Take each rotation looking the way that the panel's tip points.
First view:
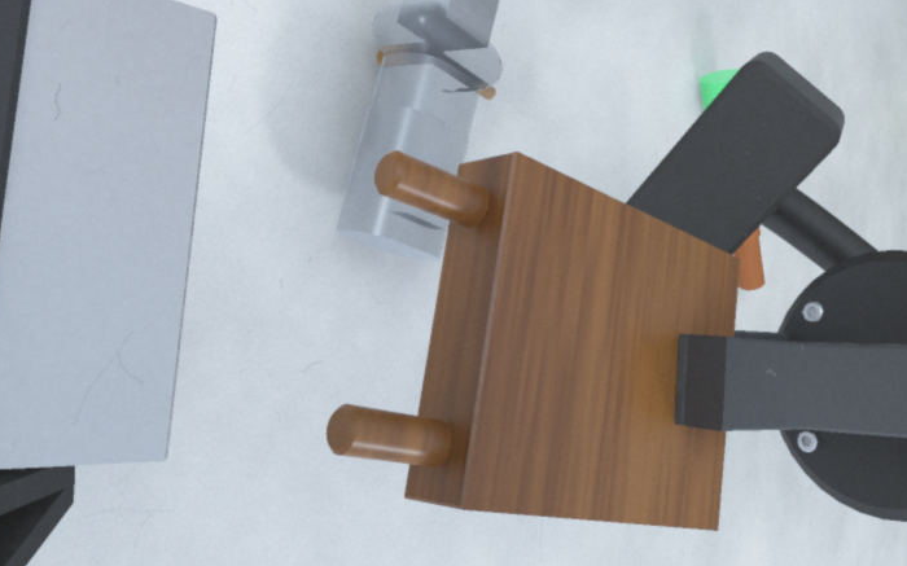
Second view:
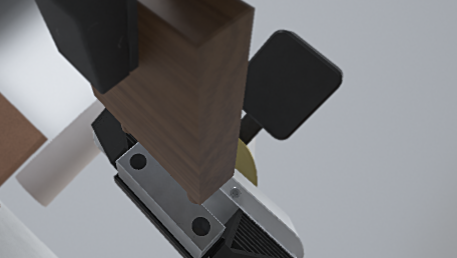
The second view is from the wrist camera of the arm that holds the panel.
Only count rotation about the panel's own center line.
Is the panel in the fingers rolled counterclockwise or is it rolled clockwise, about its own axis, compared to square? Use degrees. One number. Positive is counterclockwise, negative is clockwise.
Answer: -3.4
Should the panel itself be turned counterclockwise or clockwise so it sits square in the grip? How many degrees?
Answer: Counterclockwise, 3.4°
